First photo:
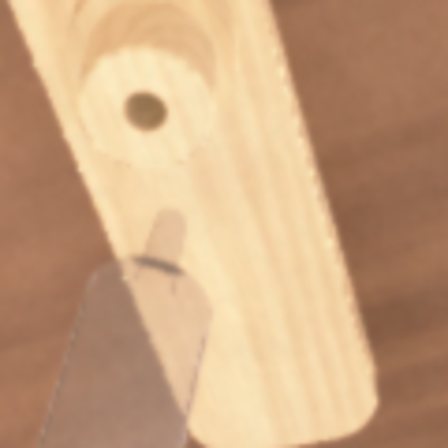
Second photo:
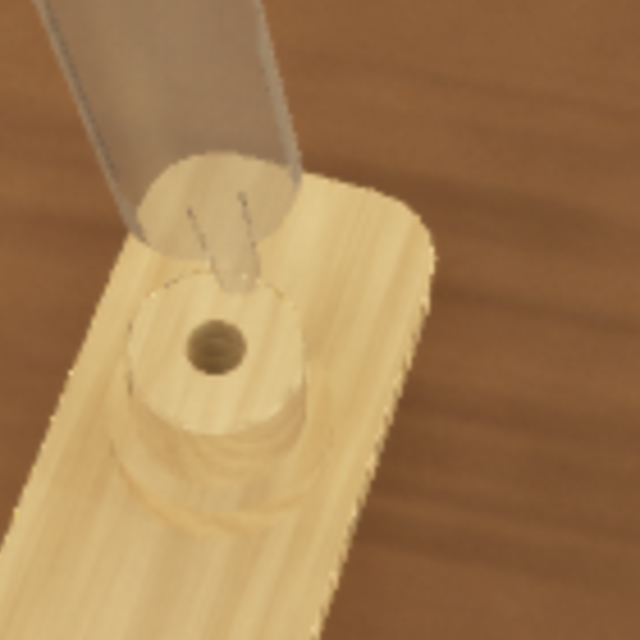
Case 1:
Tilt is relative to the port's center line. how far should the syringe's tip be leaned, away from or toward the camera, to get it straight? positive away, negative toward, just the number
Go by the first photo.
+5.7°

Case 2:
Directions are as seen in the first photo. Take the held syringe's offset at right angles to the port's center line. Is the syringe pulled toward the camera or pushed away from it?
pushed

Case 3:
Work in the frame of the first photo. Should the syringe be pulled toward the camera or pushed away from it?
pulled

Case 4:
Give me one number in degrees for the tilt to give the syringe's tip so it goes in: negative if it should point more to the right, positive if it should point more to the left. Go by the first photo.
+5.7°

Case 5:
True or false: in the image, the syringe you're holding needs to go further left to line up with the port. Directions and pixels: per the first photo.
True
